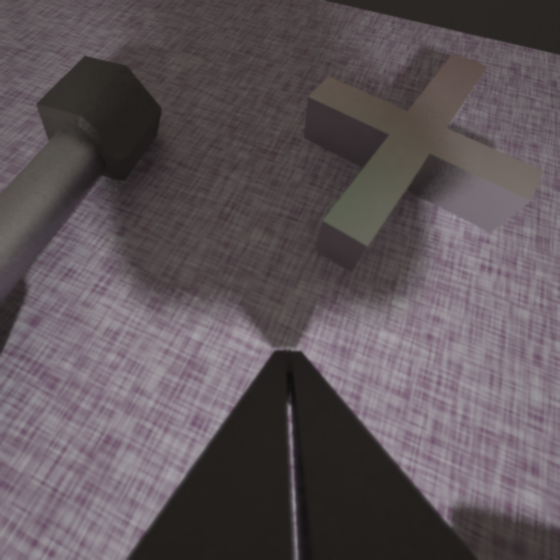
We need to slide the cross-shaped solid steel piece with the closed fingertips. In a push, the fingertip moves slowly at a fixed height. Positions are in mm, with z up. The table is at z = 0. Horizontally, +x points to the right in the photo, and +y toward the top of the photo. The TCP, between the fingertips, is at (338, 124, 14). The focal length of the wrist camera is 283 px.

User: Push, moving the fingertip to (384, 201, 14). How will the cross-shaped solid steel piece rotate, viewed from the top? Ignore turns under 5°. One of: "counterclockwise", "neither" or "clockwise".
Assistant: neither
